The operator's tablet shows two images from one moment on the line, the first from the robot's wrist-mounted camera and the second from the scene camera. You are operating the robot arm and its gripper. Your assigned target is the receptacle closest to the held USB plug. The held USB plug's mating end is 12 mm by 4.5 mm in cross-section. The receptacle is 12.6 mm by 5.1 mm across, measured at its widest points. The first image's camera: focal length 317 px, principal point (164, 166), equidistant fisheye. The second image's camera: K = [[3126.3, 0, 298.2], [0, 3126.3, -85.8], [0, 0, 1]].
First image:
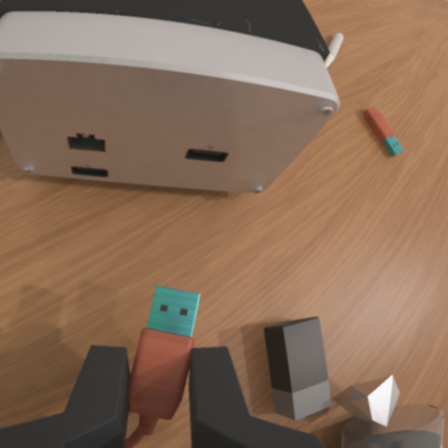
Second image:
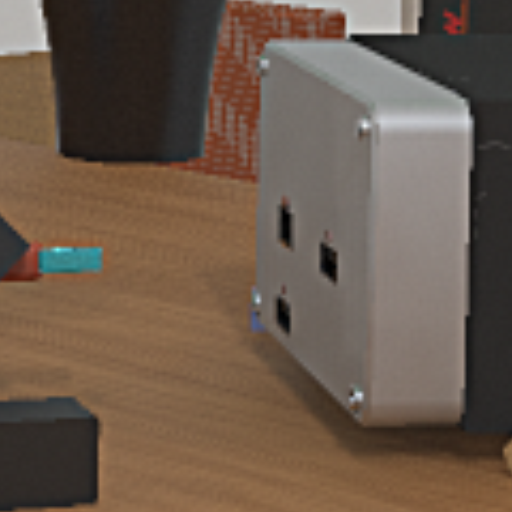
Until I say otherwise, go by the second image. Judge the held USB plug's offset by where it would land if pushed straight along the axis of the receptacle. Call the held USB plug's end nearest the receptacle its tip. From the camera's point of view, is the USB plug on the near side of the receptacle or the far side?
The far side.

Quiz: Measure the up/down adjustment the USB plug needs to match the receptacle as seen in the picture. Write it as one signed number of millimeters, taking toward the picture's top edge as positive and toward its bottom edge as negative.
-1.5 mm

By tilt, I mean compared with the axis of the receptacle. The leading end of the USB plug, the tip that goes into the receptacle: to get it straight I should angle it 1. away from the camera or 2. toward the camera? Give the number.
1
